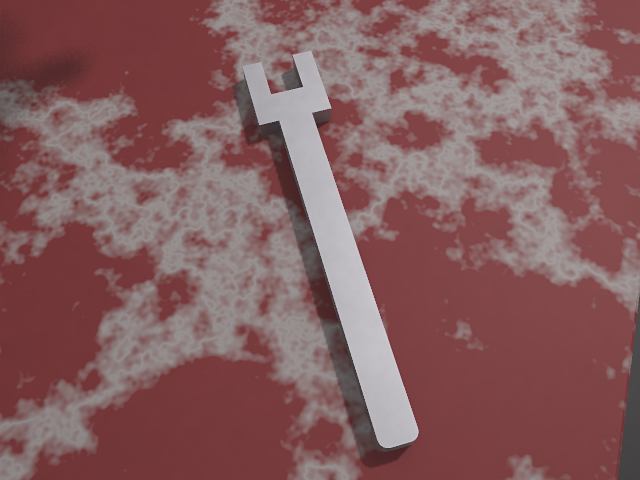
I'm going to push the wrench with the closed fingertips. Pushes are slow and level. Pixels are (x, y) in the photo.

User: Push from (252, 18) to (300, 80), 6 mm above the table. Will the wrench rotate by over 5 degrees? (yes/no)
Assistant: no

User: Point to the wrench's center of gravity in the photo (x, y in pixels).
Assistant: (324, 211)
